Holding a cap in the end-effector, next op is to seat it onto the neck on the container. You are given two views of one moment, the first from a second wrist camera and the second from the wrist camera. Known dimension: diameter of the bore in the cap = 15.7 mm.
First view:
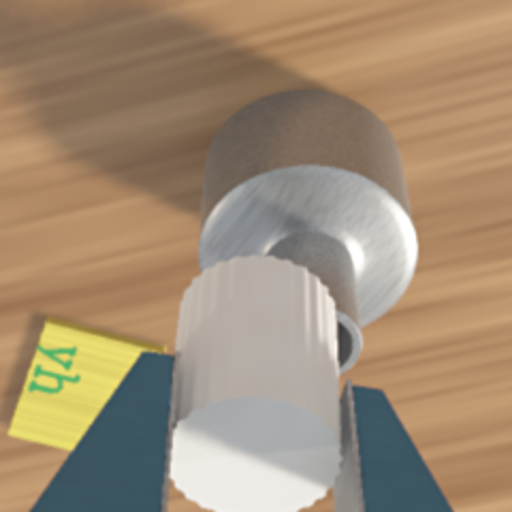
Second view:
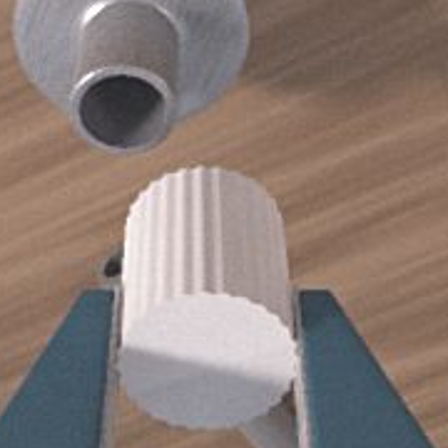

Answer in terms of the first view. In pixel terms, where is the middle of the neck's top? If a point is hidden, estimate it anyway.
(312, 345)
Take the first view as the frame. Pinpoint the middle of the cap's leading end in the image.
(257, 314)
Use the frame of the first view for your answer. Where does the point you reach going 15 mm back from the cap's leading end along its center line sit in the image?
(254, 400)
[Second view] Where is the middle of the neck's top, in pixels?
(123, 111)
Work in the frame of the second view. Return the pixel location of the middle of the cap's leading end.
(204, 230)
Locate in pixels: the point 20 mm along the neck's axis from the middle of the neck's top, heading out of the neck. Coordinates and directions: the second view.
(113, 206)
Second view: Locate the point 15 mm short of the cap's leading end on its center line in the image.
(206, 308)
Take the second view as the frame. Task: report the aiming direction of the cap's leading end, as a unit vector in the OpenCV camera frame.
[-0.01, -0.41, 0.91]
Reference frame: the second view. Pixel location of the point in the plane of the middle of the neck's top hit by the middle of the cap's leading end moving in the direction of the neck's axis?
(204, 185)
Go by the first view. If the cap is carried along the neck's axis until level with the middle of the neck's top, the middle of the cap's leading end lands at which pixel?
(257, 268)
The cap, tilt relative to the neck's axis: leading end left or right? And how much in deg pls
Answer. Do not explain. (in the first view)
1° right
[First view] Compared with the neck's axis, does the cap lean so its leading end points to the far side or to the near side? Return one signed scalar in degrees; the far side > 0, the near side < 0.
-2
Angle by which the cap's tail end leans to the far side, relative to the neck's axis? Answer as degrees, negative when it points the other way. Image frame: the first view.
2
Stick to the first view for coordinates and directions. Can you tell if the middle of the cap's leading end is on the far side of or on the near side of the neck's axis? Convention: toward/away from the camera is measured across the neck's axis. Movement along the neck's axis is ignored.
near side
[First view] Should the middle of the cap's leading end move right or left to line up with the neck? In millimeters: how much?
7.7 mm right
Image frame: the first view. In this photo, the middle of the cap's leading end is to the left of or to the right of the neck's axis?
left
